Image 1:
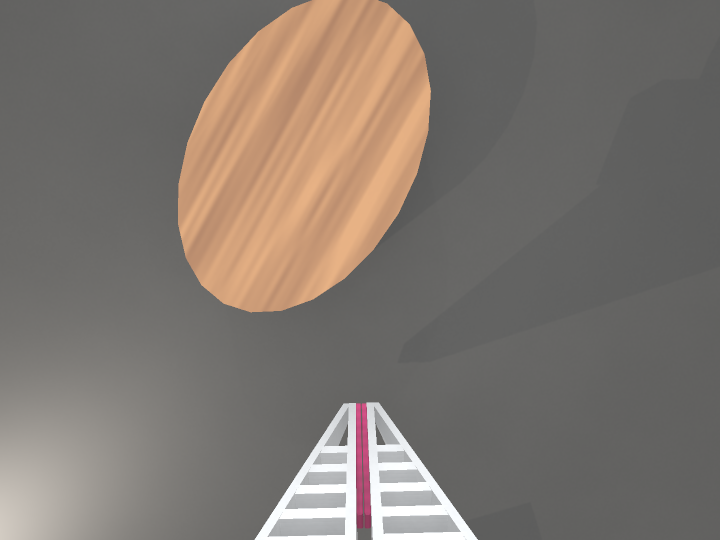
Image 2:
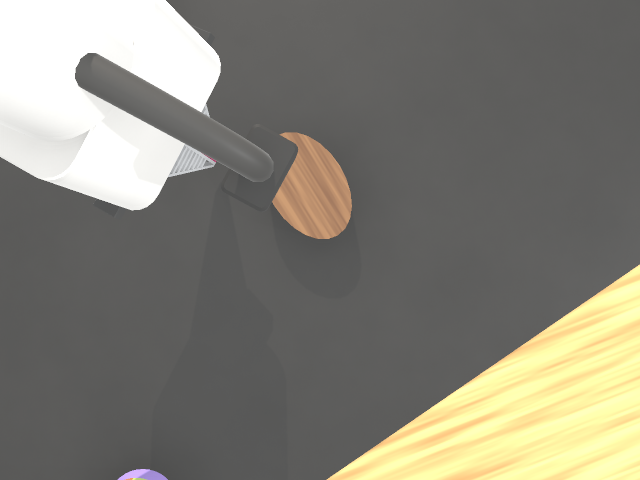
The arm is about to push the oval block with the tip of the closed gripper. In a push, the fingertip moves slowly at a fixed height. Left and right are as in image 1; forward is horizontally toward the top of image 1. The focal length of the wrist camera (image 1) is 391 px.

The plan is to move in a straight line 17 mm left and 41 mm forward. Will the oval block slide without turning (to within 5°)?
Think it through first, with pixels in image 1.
The push goes from [361, 409] to [290, 247].
In image 1, it goes mostly up.
The center of mass is at [308, 166].
The push's line passes left of the center of mass.
Pushing up, left of the center of mass, turns it clockwise.
Answer: No.
